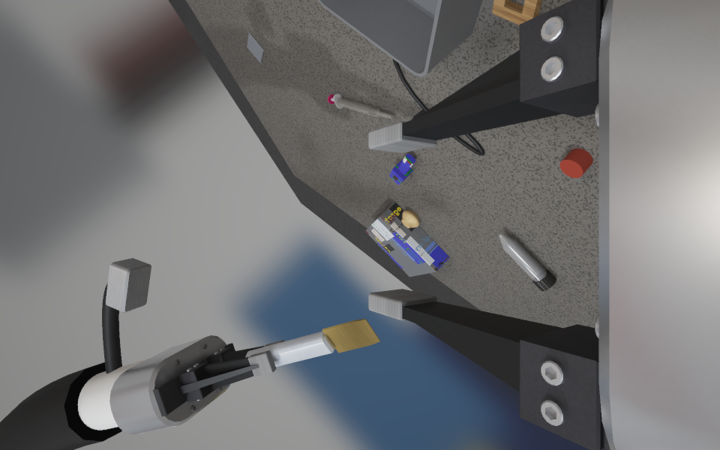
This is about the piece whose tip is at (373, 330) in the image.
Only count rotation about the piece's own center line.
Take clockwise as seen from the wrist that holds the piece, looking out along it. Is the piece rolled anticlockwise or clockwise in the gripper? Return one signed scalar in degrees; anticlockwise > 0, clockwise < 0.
-29

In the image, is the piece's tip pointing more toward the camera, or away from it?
toward

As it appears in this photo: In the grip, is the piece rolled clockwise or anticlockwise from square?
anticlockwise
